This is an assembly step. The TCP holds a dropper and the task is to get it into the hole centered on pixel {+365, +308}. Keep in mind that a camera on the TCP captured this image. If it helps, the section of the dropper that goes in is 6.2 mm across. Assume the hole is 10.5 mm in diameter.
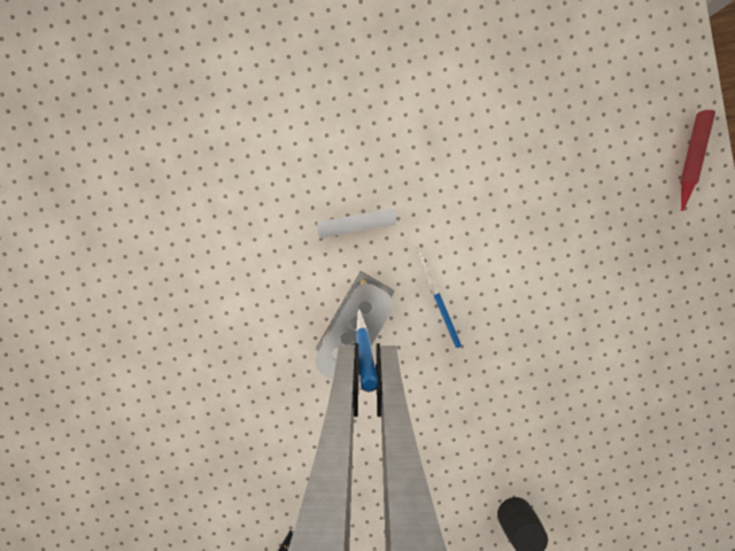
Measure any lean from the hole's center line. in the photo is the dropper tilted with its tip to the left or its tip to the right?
left

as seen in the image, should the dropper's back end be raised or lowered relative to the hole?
it should be raised.

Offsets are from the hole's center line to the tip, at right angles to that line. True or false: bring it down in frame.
True

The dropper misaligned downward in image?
No

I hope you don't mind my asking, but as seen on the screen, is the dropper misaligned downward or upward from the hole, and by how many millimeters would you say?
Upward, 3.1 mm

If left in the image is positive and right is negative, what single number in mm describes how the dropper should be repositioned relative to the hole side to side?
-4.5 mm

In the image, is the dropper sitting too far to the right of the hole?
No
